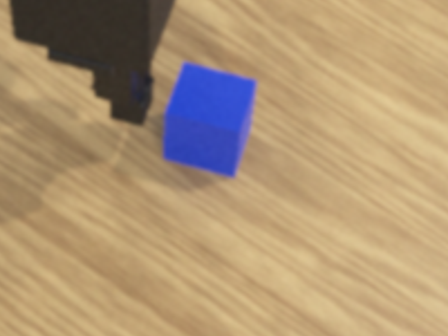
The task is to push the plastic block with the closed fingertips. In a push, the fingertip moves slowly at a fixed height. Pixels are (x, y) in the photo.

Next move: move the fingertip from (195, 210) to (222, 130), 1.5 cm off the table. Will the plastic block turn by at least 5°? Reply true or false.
true
